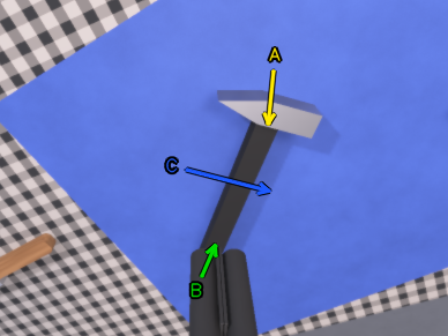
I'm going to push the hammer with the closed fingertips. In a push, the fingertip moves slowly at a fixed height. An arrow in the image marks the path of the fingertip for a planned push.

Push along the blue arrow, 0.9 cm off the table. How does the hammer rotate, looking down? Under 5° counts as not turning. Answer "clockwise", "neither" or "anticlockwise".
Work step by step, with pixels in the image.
The push goes from (186, 169) to (268, 190).
In the image, it goes mostly right.
The center of mass is at (269, 123).
The push's line passes below the center of mass.
Pushing right, below the center of mass, turns it counterclockwise.
Answer: anticlockwise
